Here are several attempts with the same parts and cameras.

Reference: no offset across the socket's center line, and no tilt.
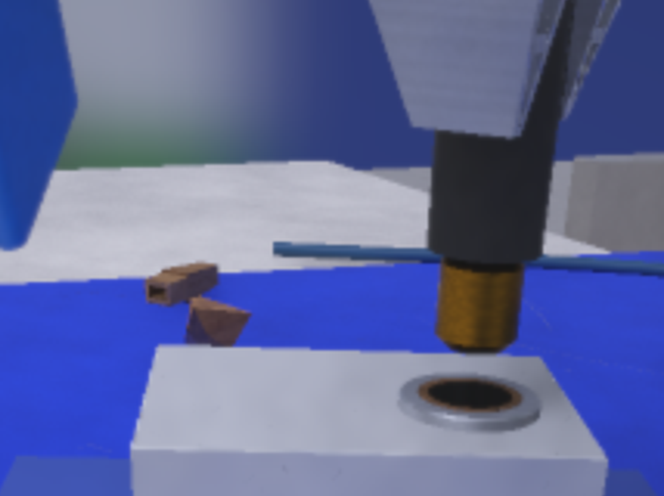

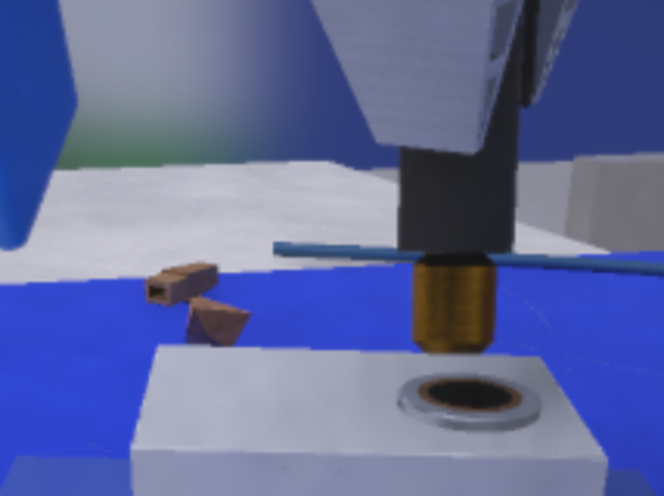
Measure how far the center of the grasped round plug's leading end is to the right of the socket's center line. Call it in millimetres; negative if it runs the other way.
-3.2
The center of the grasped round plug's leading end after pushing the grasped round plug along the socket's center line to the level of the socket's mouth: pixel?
[448, 400]
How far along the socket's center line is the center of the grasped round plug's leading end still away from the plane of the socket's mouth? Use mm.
7.1 mm
